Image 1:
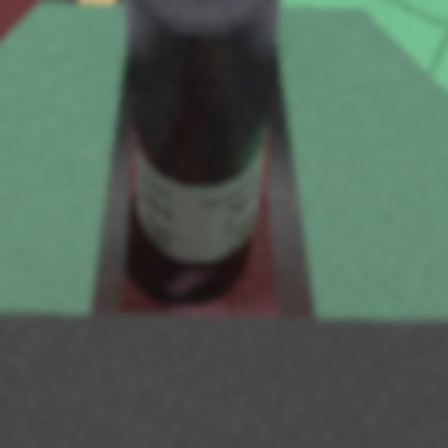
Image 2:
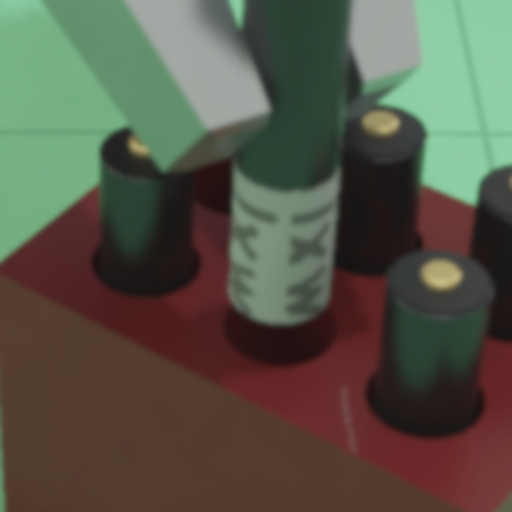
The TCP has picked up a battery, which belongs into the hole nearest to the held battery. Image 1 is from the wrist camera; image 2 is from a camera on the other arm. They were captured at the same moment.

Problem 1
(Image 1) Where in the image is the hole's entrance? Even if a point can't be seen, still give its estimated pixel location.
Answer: [184, 238]
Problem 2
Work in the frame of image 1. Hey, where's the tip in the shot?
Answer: [198, 202]
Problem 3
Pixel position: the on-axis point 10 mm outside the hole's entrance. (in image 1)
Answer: [184, 200]
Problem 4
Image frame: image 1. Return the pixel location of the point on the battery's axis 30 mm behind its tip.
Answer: [201, 54]
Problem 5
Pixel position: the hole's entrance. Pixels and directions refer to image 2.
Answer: [280, 326]
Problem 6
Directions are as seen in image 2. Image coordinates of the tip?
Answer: [278, 293]
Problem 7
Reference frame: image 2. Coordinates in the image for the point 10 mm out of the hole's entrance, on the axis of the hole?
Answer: [284, 256]
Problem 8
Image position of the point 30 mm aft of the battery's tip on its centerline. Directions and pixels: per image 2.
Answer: [293, 58]
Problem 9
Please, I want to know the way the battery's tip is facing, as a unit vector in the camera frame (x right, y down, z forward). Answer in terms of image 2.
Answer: [0.01, 0.77, 0.64]
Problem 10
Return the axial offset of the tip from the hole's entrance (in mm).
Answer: 6.2 mm
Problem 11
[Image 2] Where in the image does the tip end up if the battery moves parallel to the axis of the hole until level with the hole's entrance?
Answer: [276, 336]
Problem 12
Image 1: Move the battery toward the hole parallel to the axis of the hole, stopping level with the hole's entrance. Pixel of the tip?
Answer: [197, 226]
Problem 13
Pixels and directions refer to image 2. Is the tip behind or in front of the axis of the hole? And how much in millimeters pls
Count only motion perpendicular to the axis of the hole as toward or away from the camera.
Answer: in front, 1.6 mm
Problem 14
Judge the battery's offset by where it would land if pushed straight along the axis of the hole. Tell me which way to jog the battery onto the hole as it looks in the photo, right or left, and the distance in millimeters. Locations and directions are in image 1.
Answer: Left, 1.2 millimeters
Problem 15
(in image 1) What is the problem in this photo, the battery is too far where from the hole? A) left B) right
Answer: B
